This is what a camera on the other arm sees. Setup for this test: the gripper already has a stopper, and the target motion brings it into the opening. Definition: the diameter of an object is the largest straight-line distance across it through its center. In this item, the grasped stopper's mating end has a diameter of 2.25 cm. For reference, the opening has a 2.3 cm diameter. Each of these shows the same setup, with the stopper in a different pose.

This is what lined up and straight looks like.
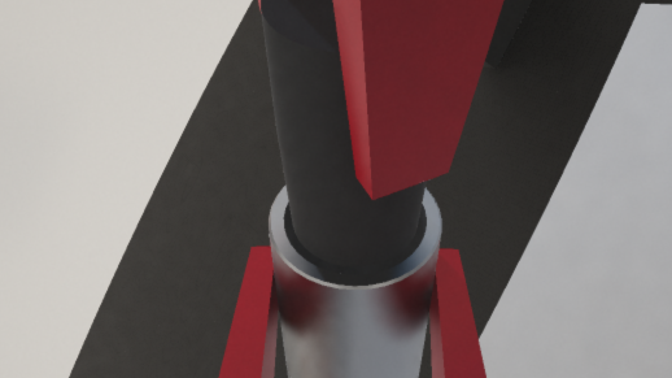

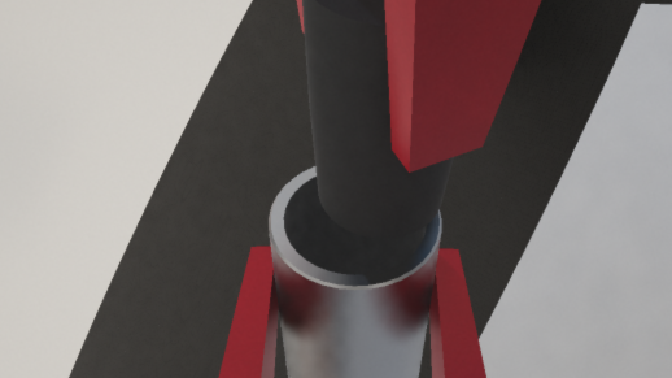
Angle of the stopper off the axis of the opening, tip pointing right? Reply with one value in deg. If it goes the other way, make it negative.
-1
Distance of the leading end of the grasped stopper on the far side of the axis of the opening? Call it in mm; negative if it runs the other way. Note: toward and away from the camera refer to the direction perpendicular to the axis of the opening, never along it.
+4
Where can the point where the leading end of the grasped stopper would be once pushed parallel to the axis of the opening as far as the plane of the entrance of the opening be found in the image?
(380, 200)
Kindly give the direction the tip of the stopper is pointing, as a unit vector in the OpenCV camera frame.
[-0.02, 0.59, 0.80]

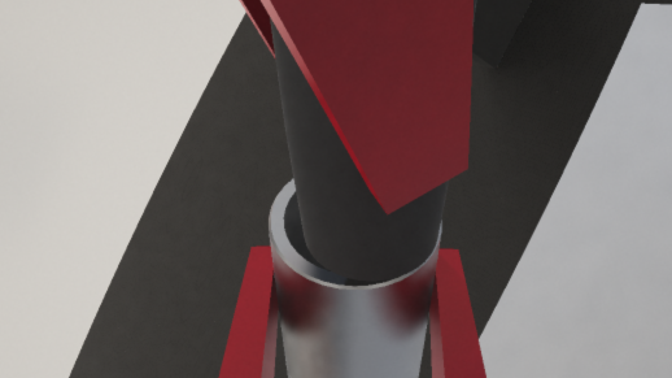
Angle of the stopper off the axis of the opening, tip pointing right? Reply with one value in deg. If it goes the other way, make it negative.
+1
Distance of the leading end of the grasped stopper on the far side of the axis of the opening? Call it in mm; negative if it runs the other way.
-6
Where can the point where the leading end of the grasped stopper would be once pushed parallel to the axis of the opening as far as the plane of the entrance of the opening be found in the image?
(370, 249)
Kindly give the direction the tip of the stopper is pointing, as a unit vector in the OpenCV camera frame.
[0.02, 0.65, 0.76]

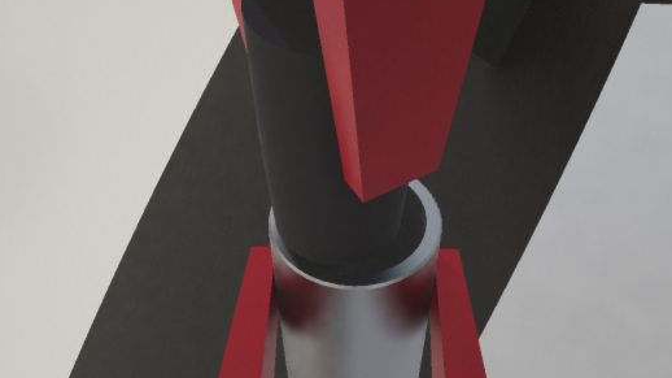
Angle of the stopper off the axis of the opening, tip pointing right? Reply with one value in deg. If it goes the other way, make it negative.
-1
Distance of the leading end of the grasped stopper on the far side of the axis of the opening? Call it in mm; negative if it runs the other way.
0
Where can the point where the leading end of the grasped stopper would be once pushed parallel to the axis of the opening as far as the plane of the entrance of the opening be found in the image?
(337, 218)
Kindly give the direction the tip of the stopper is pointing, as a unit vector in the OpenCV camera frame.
[-0.02, 0.60, 0.80]

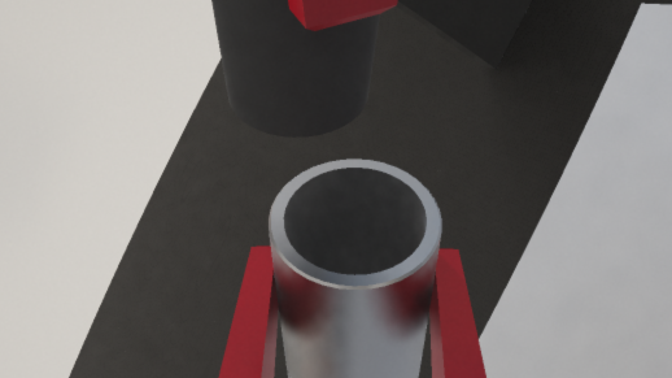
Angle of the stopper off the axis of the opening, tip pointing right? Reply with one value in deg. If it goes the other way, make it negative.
-2
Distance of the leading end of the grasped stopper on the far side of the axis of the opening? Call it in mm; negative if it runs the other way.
+5
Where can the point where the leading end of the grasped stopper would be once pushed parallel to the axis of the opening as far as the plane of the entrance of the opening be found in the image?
(304, 196)
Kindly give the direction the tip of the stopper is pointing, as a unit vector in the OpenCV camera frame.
[-0.03, 0.61, 0.79]

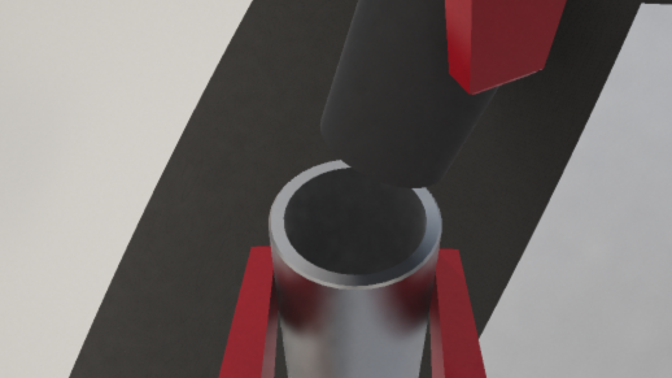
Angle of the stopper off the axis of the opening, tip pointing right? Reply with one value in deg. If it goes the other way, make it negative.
-19
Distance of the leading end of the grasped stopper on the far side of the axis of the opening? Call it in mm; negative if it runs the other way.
+2
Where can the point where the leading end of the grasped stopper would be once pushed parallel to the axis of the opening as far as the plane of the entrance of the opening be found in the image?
(381, 207)
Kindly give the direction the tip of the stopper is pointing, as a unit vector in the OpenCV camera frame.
[-0.33, 0.69, 0.64]
